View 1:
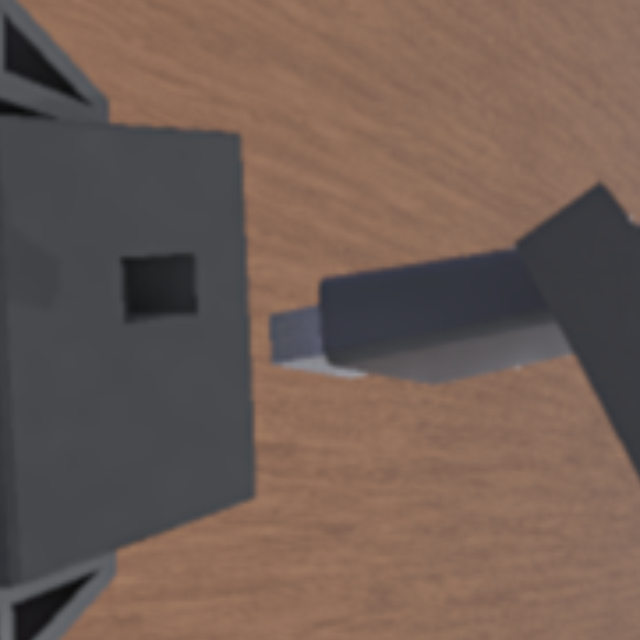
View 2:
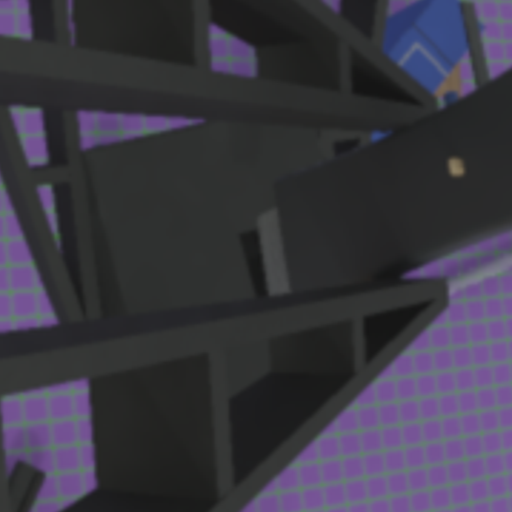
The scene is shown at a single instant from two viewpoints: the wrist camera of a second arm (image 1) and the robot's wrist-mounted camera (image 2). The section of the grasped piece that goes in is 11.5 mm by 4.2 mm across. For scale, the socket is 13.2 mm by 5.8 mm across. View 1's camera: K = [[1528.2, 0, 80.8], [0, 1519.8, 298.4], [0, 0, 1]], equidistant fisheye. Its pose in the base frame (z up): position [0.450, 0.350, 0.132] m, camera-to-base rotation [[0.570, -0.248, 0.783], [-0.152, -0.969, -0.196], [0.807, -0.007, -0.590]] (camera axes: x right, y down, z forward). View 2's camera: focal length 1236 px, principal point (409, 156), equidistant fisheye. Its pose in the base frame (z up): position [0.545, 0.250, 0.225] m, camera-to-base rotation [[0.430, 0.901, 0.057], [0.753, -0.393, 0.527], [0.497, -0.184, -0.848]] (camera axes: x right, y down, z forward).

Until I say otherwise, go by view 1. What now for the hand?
Tilt the grasped piece's rear end 8.9 degrees down in the image and 8.0 degrees farther from the camera, pivoting on its leading end. Twist it 11.9 degrees counterclockwise, as seen from its rear end. Move the grasped piece 5.5 mm up in the image and 2.0 mm farther from the camera. Then slide it straight in.
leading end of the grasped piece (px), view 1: (307, 347)
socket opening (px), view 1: (160, 286)
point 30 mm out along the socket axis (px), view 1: (478, 279)
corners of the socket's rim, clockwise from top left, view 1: (120, 257), (195, 252), (197, 313), (123, 324)
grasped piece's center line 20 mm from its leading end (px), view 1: (519, 307)
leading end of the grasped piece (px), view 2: (275, 258)
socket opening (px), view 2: (267, 271)
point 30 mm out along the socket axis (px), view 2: (364, 257)
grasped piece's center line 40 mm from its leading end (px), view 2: (463, 174)
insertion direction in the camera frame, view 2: [-0.52, 0.14, 0.84]
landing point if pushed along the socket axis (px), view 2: (231, 265)
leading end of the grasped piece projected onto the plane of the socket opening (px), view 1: (150, 347)

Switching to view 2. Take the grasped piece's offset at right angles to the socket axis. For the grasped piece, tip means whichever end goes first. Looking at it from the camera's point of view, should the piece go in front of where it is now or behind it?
behind
